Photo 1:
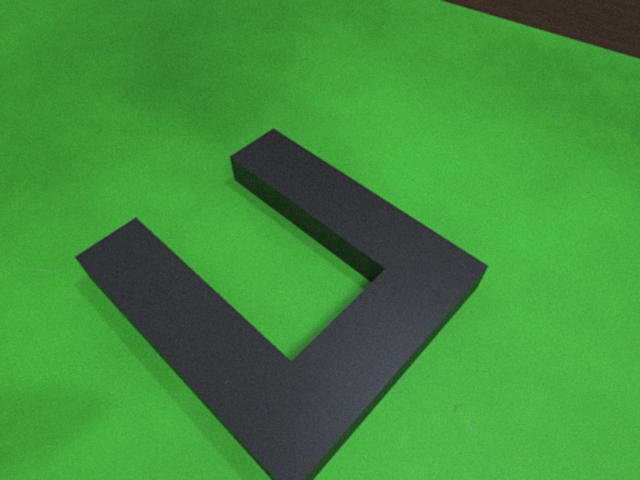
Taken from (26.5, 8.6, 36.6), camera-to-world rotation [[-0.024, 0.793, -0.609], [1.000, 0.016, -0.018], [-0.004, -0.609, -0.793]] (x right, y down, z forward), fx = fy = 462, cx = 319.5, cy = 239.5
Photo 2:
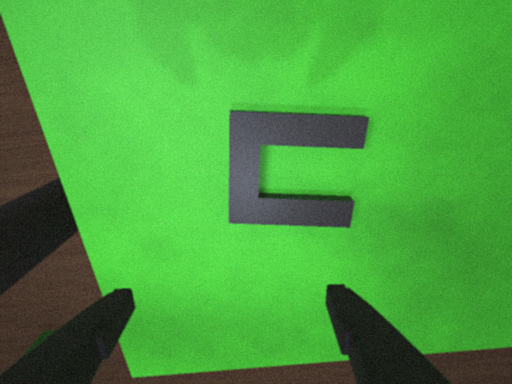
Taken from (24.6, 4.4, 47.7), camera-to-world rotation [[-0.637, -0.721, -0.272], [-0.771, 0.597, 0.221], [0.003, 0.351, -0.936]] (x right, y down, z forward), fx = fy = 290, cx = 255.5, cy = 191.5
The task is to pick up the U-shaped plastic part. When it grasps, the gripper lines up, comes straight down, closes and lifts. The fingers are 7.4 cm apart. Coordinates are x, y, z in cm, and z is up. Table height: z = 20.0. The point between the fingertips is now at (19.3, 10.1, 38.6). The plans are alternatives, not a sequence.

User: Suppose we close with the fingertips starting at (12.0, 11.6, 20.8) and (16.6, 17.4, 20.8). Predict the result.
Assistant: The fingers miss it, and close on air.

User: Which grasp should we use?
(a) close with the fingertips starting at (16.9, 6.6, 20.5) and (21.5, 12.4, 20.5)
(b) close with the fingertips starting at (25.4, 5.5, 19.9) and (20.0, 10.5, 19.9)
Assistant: (a)

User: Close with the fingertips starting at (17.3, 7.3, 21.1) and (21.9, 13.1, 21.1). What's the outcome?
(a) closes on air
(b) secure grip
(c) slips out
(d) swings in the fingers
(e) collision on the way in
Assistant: b

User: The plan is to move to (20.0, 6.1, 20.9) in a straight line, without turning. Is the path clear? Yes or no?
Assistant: No

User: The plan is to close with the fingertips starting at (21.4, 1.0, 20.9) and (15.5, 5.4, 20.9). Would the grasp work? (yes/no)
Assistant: yes

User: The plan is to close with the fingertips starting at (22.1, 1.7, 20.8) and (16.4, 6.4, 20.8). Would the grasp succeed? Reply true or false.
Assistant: true

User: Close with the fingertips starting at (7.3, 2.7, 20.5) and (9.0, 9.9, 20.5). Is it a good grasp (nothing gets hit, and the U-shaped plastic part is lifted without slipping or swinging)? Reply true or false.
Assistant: false

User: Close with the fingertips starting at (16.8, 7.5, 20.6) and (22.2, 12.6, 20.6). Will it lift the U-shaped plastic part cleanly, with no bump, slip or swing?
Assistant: Yes

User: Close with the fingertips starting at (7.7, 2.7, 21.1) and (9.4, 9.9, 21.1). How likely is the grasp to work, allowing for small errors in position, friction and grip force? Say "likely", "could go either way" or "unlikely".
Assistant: unlikely

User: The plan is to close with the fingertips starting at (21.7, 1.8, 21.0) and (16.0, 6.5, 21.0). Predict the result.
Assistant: It's held firmly, and lifts cleanly.
